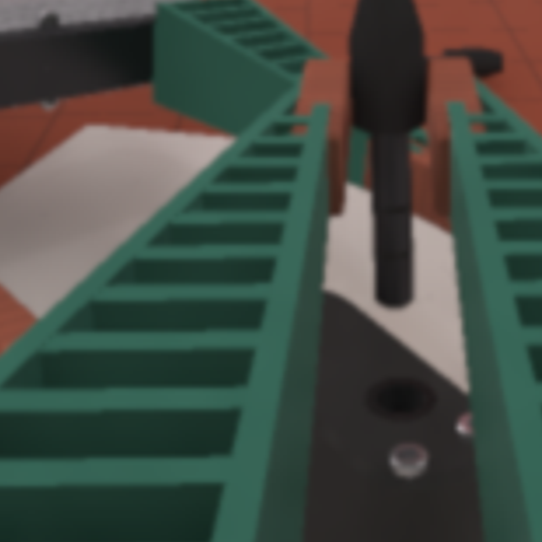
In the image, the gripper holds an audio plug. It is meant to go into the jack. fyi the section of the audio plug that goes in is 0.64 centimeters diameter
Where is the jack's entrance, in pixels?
(400, 398)
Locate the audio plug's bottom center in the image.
(394, 303)
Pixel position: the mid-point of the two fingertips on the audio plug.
(388, 92)
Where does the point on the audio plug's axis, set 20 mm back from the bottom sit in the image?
(391, 184)
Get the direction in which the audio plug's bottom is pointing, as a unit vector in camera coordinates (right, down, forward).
[0.03, 0.96, 0.28]
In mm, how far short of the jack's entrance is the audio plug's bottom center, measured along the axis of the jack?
3.8 mm
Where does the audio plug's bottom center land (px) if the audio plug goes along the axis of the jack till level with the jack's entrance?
(395, 324)
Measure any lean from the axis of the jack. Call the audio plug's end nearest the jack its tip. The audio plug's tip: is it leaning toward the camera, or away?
toward
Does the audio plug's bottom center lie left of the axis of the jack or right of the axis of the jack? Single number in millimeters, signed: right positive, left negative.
-0.7
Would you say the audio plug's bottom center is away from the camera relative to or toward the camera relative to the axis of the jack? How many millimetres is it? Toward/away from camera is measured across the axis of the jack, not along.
away, 19.2 mm
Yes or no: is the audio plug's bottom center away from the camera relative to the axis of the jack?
yes
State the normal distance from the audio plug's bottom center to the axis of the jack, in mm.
19.2 mm
